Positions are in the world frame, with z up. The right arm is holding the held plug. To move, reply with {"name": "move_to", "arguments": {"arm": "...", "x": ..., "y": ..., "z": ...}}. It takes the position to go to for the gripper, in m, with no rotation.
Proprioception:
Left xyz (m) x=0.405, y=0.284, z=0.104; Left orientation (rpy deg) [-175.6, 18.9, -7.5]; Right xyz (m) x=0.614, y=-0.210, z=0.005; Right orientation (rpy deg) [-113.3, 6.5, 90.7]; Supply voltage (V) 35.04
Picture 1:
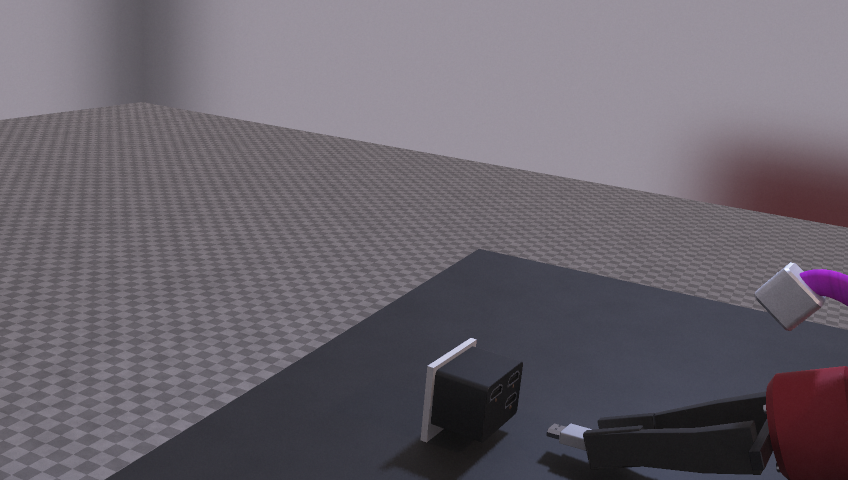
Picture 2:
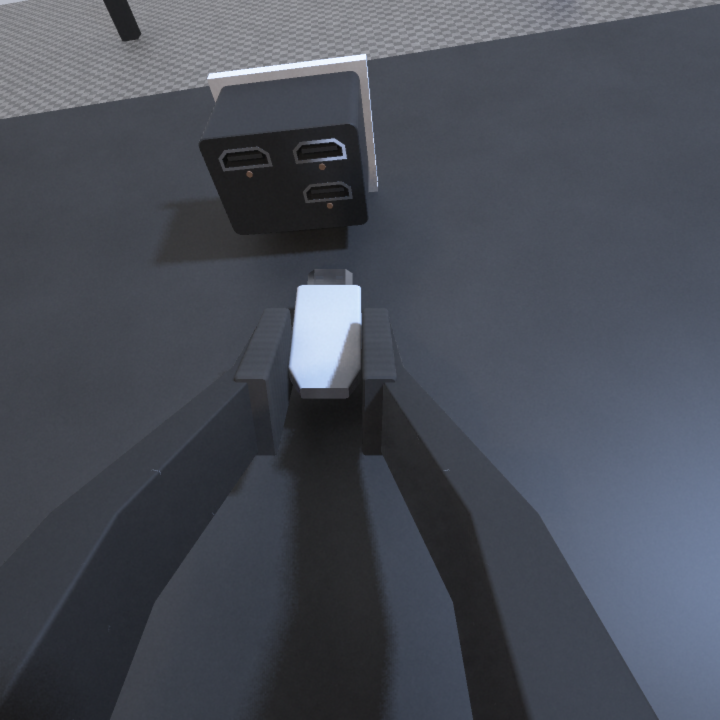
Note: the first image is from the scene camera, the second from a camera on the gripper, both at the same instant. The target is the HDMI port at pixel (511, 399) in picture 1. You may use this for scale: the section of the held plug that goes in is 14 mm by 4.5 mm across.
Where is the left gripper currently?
x=0.405, y=0.284, z=0.104
